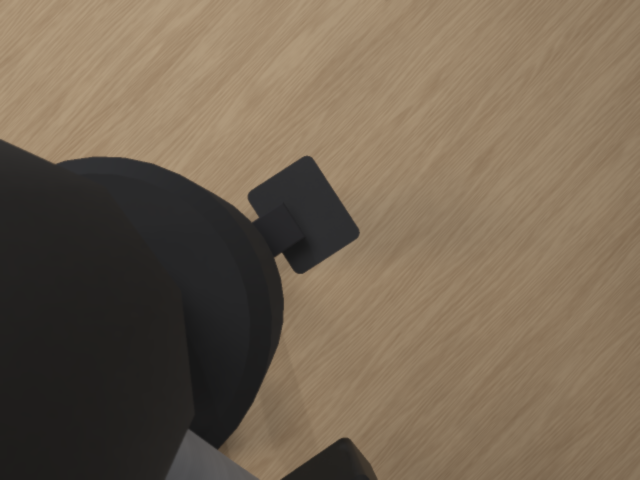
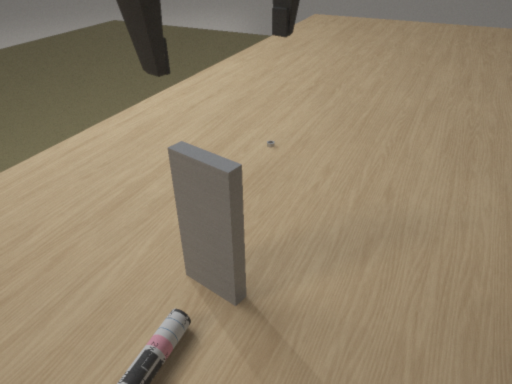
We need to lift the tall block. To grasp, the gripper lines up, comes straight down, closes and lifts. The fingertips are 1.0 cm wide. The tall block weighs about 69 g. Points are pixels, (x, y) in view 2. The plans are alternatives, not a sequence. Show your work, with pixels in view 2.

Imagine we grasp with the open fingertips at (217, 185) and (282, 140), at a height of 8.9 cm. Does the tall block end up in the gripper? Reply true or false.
Way in: a finger hits the tall block at (206, 151).
Answer: false

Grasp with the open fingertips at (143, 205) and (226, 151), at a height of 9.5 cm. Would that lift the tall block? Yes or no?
Way in: clear.
The fingers overlap it by 2.0 cm from their tips.
Width at the pads: 1.2 cm
Once gripped, the pads press on it head-on.
Weight: about 69 g
Center of mass: (209, 227), 1.5 cm horizontally from the middle of where it's gripped
The pads can hold that.
Answer: Yes

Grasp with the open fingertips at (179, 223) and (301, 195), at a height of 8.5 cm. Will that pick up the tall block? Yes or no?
Way in: clear.
The fingers overlap it by 3.1 cm from their tips.
They meet a corner or a slope.
That's too steep for friction to hold.
Answer: No
